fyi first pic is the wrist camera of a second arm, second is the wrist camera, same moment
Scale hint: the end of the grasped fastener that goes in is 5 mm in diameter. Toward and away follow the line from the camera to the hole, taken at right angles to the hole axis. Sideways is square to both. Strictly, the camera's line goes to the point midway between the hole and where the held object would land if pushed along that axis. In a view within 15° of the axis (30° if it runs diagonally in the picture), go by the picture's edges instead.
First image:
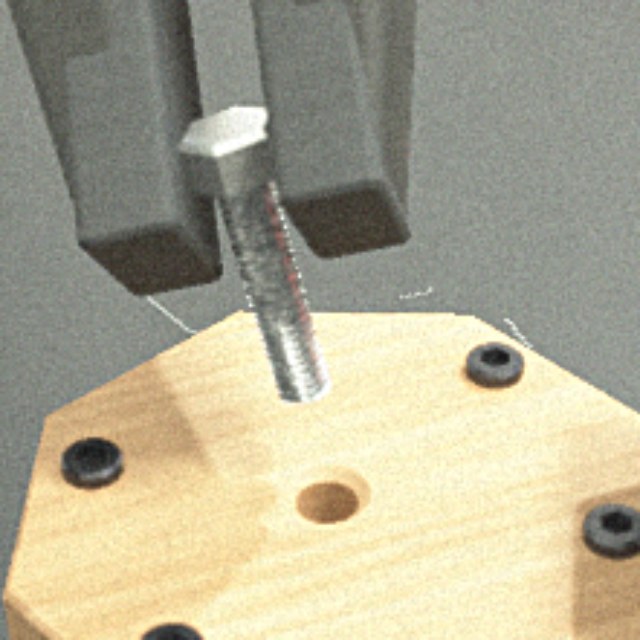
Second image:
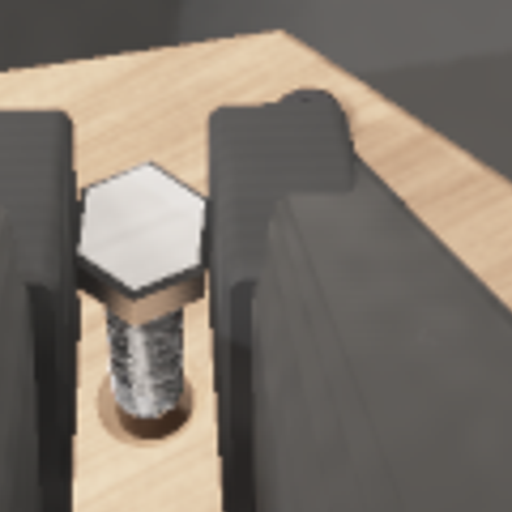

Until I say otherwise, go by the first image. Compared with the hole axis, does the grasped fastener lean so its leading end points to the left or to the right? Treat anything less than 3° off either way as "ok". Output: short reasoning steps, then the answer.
Leading end at (304, 391)
20 mm back along its center line: (244, 189)
If it were straight, that would be at (301, 199)
The difference has a component of 57.1 px to the left
At about 12.24 px/mm, that's 57.1 / 12.24 = 4.7 mm
Its rear end leans asin(4.7 / 20) = 14° that way, so its leading end points to the right
Answer: Right
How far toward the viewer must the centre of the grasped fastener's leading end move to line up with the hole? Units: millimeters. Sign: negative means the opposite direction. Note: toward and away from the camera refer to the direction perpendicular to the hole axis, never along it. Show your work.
The first image: leading end at (304, 391), hole at (326, 493)
The second image: leading end at (147, 383), hole at (151, 396)
Let g be the gap along the axis, d the offset away from the first image's camera, and s the offset to the right in the first image
s ≈ -1.8 mm
In the first image it looks 8.9 mm out along the axis: 0.74 g + 0.67 d = 8.9
In the second image it looks 0.9 mm out along the axis: 0.51 g - 0.79 d + 0.33 s = 0.9
Solving: g = 8.7 mm, d = 3.7 mm
Answer: +3.7
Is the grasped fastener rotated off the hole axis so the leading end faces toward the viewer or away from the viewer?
Toward
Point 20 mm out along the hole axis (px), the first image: (324, 312)
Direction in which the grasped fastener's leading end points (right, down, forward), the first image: [0.25, 0.83, 0.49]
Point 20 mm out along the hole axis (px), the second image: (72, 254)
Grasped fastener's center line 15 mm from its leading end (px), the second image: (144, 297)
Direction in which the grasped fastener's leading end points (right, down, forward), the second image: [0.02, 0.39, 0.92]
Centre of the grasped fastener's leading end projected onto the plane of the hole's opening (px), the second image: (179, 440)
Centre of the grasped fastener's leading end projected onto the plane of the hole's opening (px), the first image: (306, 466)
